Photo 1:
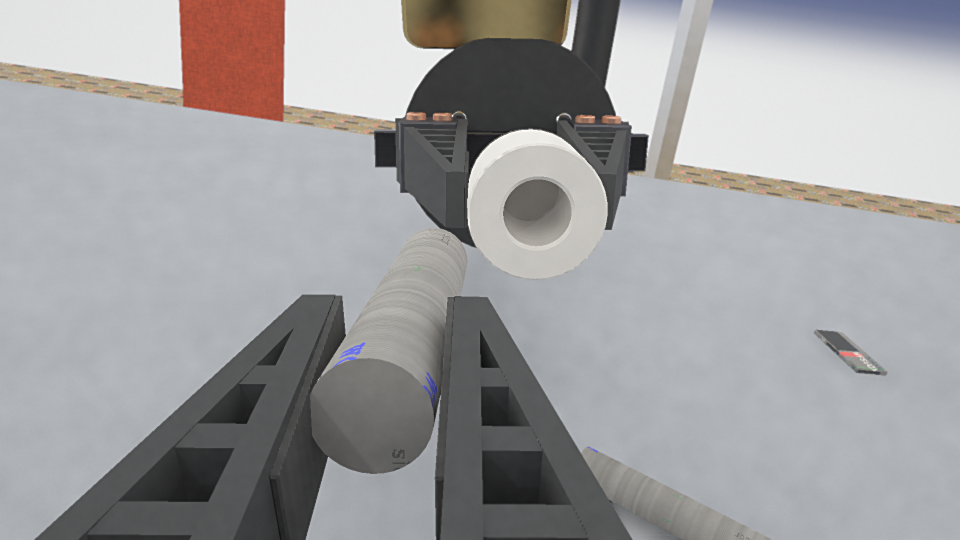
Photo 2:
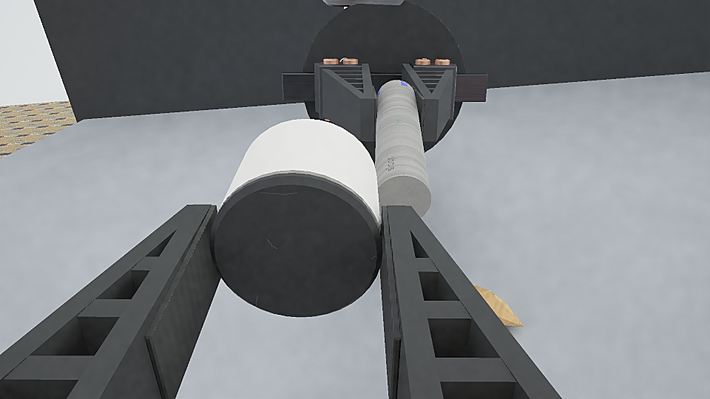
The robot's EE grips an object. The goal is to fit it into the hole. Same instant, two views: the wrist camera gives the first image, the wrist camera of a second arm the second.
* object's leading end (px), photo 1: (434, 260)
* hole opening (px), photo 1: (537, 214)
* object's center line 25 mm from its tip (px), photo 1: (416, 302)
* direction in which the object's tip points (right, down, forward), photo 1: [0.03, -0.26, 0.96]
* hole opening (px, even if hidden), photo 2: (309, 182)
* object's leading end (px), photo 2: (402, 200)
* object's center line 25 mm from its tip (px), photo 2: (399, 148)
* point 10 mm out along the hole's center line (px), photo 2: (312, 161)
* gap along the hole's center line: 6.4 mm
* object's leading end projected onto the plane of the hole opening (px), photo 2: (405, 215)
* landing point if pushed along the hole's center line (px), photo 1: (435, 250)
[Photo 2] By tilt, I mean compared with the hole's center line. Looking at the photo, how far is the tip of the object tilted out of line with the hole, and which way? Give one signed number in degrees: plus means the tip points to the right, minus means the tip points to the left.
-3°
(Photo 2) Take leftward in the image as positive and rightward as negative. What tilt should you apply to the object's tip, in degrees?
-3°
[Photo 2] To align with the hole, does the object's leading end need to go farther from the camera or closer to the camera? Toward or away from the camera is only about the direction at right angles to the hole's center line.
closer
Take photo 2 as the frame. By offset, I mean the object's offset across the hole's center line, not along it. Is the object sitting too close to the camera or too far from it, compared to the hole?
Too far
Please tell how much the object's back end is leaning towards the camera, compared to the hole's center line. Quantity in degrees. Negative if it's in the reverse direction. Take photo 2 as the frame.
3
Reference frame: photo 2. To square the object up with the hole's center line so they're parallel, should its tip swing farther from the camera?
no
